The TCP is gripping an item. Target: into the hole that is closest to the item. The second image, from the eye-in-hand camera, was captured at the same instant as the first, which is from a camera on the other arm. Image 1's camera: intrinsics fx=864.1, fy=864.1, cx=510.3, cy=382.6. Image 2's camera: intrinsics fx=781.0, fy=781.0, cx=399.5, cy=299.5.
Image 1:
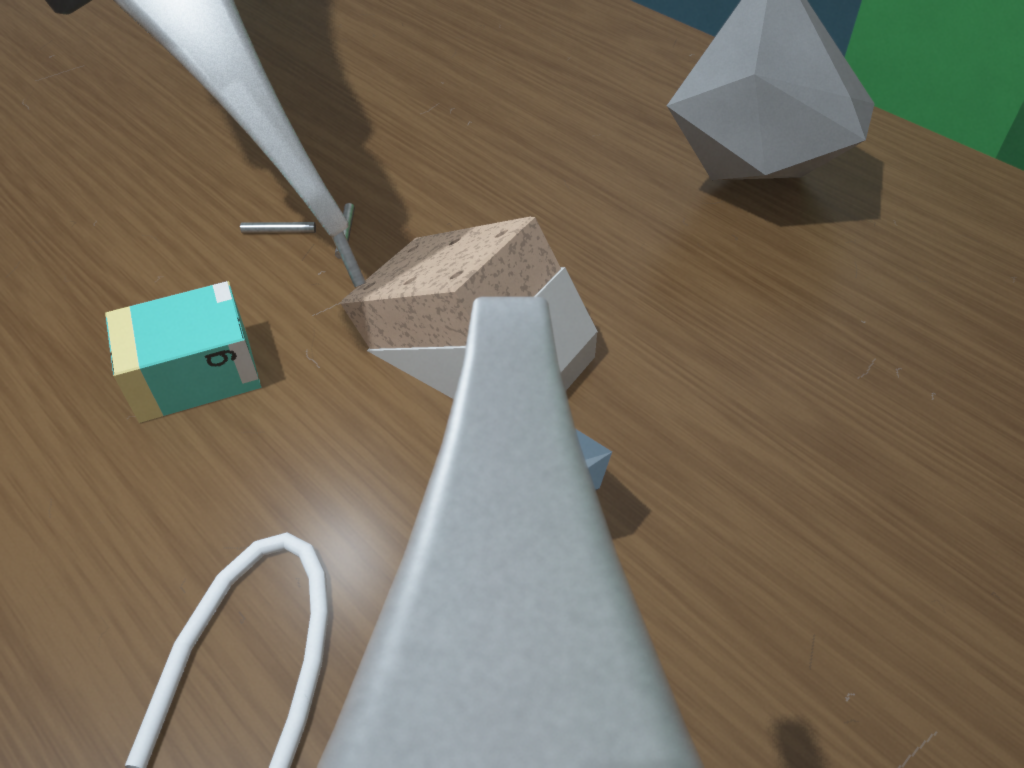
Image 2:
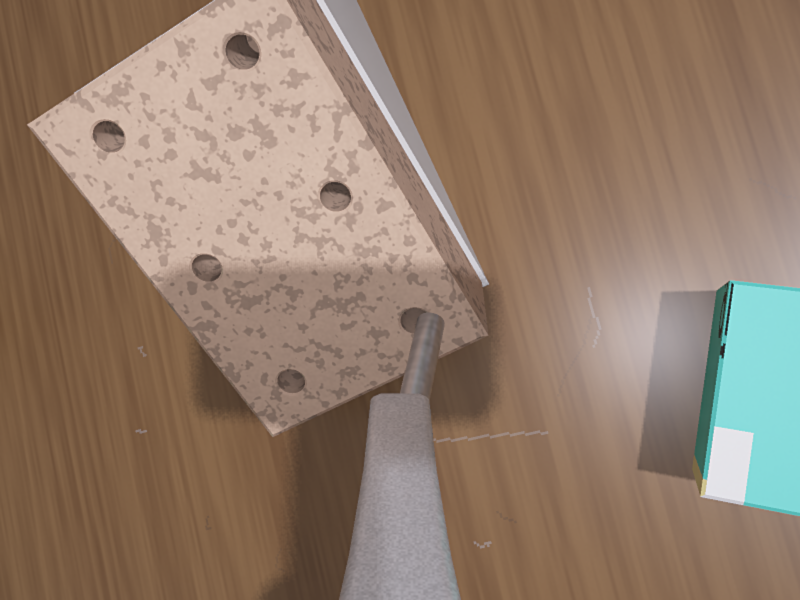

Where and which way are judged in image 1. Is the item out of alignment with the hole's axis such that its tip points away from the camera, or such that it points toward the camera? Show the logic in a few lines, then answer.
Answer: If it were straight, the item would be seen about 75° from end-on
It's seen about 92° from end-on
Its rear end leans 92 - 75 = 17° away from the camera, so its tip points toward the camera
So: toward
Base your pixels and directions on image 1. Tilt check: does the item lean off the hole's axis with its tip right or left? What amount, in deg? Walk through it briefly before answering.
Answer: Tip at (360, 285)
20 mm back along its center line: (338, 236)
If it were straight, that would be at (332, 240)
The difference has a component of 7.5 px right
At about 2.68 px/mm, that's 7.5 / 2.68 = 2.8 mm
Its rear end leans asin(2.8 / 20) = 8° that way, so its tip points left
So: left, 8 deg
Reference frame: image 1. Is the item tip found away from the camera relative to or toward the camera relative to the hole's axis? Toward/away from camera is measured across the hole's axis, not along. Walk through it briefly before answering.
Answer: Image 1: tip at (360, 285), hole at (369, 285)
Image 2: tip at (430, 322), hole at (415, 322)
Let g be the gap along the axis, d the offset away from image 1's camera, and s the offset to the right in image 1
s ≈ -2.8 mm
In image 1 it looks 1.8 mm out along the axis: 0.96 g + 0.26 d = 1.8
In image 2 it looks 0.0 mm out along the axis: 0.48 g + 0.88 d + 0.03 s = 0.0
Solving: g = 2.2 mm, d = -1.1 mm
So: toward
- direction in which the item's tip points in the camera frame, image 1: [0.39, 0.91, 0.13]
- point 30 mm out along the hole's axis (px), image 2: (409, 423)
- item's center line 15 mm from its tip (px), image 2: (416, 389)
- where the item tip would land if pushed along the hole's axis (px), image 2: (430, 316)
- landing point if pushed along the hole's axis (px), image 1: (363, 289)
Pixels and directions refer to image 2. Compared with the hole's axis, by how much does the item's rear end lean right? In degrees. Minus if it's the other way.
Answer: -8
